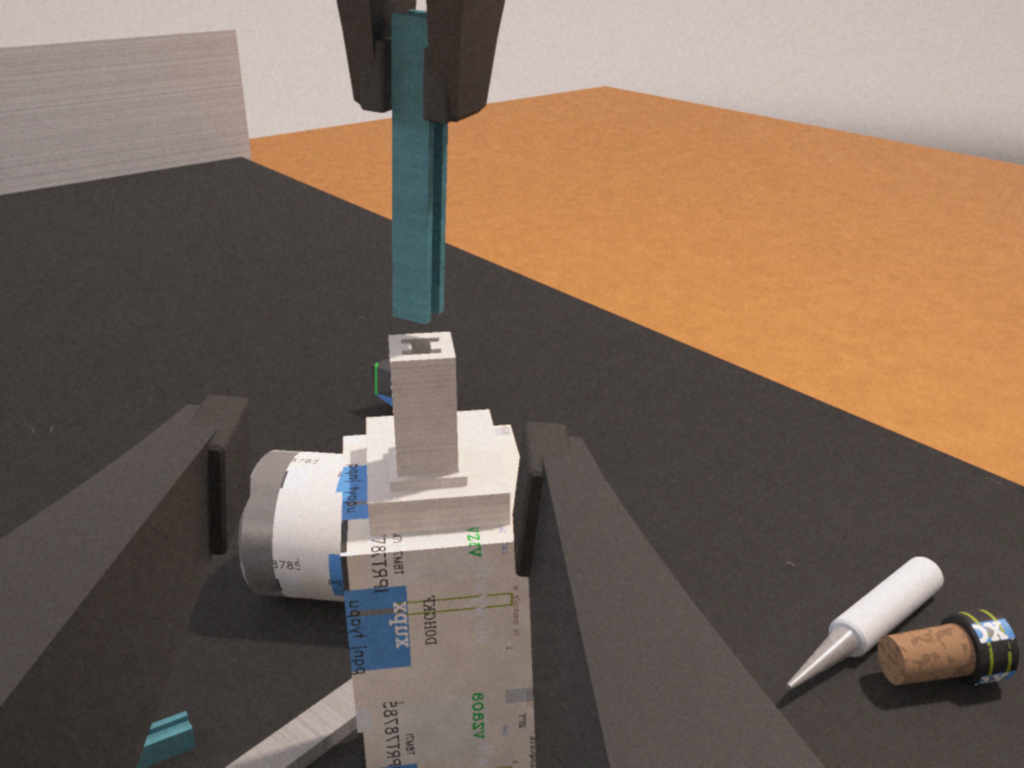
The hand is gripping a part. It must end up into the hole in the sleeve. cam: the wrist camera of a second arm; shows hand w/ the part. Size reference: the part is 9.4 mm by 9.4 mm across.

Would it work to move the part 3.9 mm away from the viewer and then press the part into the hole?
No. That move goes the wrong way. Swing the part's rear end 3° to the left and 2° away from the viewer, pivoting on its lower end. Twist it 32° anticlockwise, as seen from its rear end. Shift the part 3.9 mm toward the viewer. Then push it straight in.
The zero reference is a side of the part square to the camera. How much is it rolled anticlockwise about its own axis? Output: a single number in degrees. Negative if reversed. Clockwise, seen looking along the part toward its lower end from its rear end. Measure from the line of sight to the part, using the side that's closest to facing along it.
-28
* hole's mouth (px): (421, 346)
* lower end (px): (418, 313)
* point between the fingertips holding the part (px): (420, 110)
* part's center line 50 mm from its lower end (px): (420, 111)
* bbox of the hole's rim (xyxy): [401, 337, 441, 355]
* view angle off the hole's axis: 66°
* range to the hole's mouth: 24.0 cm
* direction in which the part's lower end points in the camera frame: [-0.06, 0.88, 0.48]
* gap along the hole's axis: 7.2 mm
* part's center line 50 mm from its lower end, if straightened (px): (408, 109)
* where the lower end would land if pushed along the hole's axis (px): (419, 339)
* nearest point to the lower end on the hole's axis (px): (419, 319)
